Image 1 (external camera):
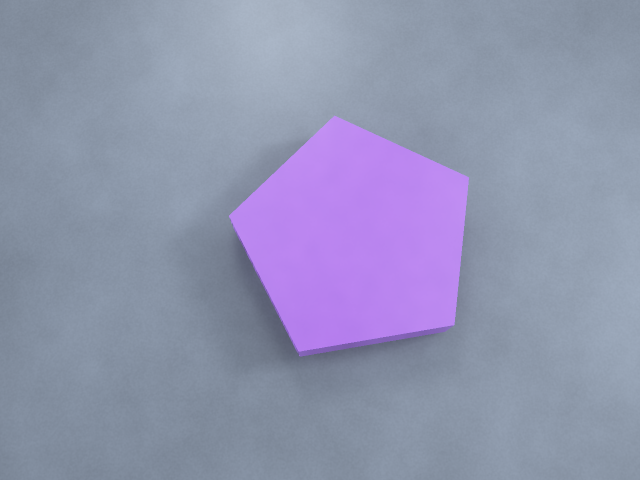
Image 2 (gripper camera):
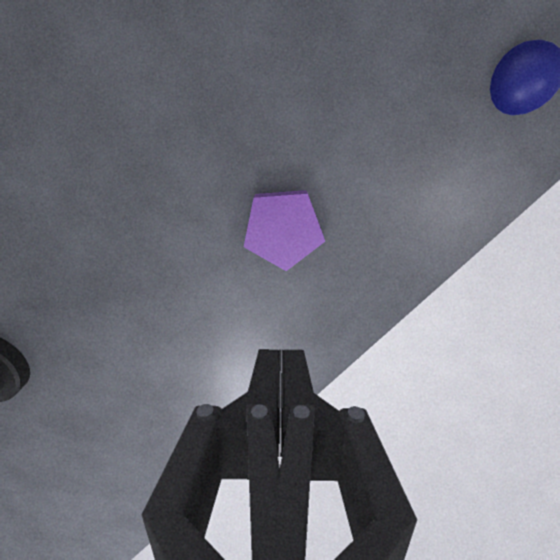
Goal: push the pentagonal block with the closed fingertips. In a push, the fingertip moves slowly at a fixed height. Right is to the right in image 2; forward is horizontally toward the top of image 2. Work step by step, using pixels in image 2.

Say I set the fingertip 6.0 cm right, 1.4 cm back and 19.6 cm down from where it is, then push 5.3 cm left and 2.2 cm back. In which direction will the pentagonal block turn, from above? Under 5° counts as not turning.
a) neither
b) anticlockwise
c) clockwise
Center of mass: (283, 228)
Path: (348, 238) to (290, 260)
Looking along the push, its line passes 3.1 cm left of the center of mass.
Pushing on the left turns it clockwise.
Answer: c
